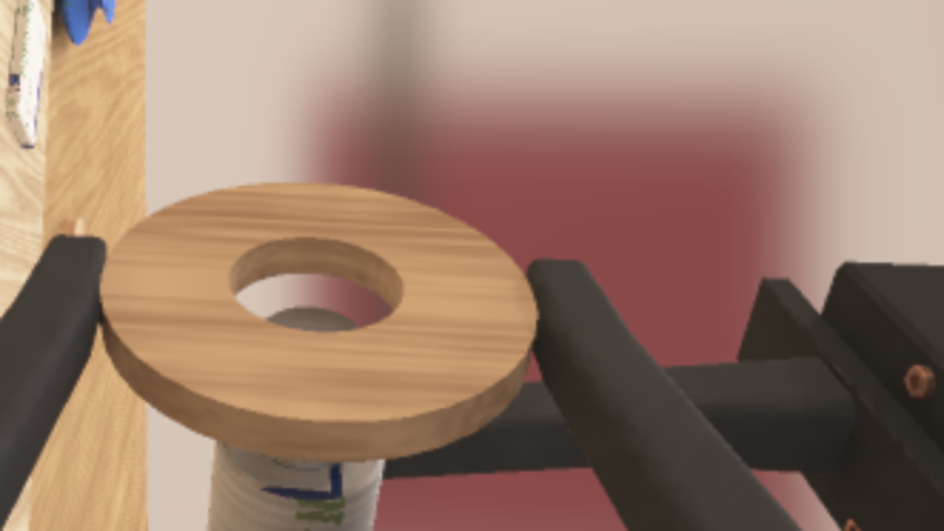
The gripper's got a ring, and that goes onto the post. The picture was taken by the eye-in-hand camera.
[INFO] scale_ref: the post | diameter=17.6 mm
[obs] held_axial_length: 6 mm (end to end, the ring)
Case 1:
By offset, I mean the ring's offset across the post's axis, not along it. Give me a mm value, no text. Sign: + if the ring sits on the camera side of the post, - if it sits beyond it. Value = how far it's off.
-1

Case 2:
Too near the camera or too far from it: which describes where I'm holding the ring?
Too far from it.

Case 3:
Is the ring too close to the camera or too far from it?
Too far

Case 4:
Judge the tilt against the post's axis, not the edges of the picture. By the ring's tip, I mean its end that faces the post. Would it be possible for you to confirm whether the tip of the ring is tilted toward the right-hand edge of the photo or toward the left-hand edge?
It is tilted toward the right-hand edge.

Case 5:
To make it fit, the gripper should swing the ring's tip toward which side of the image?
Left

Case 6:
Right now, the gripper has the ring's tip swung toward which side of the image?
Right
